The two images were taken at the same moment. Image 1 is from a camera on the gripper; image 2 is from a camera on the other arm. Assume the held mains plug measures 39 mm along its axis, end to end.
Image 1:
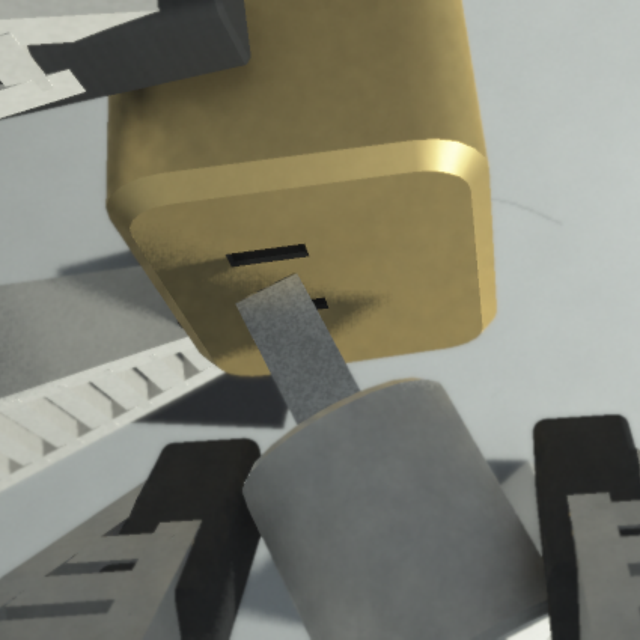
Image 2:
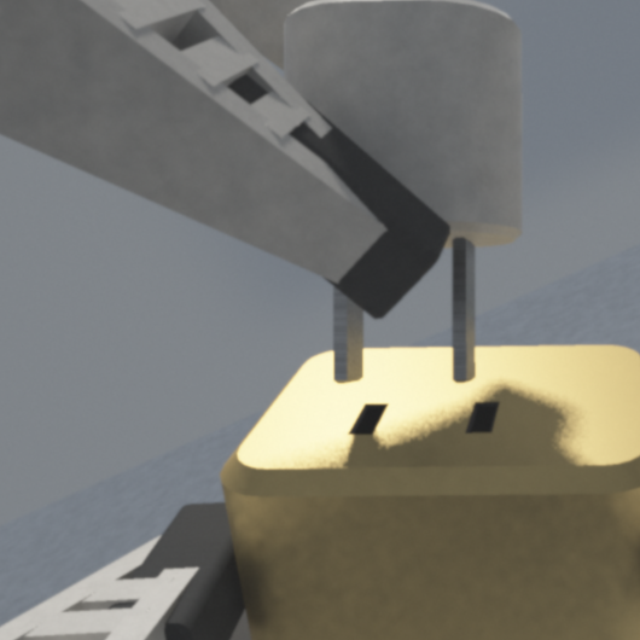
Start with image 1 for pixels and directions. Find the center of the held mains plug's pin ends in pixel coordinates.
(278, 314)
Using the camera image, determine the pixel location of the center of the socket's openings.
(280, 282)
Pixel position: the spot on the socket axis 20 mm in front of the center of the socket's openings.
(291, 472)
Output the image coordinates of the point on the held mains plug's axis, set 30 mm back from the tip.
(419, 583)
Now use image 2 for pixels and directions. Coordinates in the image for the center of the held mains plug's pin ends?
(406, 382)
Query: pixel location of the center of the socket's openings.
(425, 417)
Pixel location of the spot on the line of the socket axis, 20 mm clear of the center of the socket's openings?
(408, 243)
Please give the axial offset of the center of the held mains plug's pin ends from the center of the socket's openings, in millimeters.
4.3 mm
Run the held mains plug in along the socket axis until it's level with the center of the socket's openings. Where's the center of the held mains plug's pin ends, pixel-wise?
(410, 417)
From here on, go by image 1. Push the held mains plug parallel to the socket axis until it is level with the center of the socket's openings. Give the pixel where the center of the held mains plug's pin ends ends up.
(276, 275)
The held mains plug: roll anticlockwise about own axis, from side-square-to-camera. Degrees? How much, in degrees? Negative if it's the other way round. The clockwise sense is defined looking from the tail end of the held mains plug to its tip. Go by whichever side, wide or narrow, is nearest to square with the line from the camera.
-0.9
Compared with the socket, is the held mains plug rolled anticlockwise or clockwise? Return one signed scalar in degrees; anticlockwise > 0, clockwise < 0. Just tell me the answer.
0.0
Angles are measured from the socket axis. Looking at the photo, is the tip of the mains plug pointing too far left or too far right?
It's pointing too far left.
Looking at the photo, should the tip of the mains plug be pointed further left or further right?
It should be pointed further right.
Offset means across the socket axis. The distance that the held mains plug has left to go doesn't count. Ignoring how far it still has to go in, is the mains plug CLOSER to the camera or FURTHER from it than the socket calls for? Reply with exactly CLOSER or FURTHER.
CLOSER
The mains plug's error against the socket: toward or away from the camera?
Toward
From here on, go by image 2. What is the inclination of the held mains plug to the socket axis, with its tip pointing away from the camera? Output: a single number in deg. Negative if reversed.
-20.8
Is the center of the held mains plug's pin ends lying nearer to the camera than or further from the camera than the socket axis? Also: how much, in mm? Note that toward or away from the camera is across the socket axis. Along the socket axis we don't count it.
Further, 0.4 mm
